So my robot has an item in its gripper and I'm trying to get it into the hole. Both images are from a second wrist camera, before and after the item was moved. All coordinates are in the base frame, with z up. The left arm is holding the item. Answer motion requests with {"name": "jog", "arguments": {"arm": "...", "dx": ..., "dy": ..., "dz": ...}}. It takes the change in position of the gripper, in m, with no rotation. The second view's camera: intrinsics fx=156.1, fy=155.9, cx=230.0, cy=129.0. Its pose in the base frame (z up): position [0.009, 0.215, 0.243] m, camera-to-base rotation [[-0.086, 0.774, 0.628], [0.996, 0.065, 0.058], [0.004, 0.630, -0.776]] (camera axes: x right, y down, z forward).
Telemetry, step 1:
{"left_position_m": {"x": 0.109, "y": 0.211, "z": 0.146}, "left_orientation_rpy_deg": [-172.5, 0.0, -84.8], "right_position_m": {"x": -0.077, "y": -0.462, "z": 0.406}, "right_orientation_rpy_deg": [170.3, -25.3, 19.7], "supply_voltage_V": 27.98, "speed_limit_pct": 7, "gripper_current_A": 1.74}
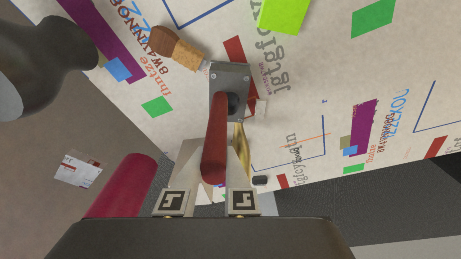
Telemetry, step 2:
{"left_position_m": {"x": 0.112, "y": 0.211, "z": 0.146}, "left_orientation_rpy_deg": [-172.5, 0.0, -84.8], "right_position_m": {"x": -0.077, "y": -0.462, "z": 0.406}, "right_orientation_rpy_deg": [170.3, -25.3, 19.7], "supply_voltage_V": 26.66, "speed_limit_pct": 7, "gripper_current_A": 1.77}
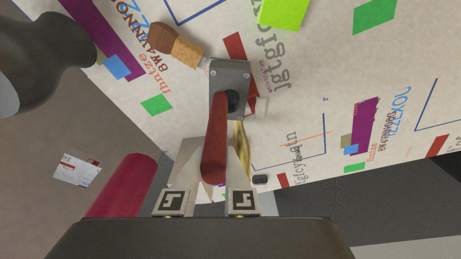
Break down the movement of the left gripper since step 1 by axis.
{"x": 0.003, "y": 0.000, "z": 0.000}

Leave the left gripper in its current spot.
{"name": "jog", "arguments": {"arm": "left", "dx": 0.000, "dy": 0.000, "dz": 0.000}}

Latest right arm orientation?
[170.3, -25.3, 19.7]
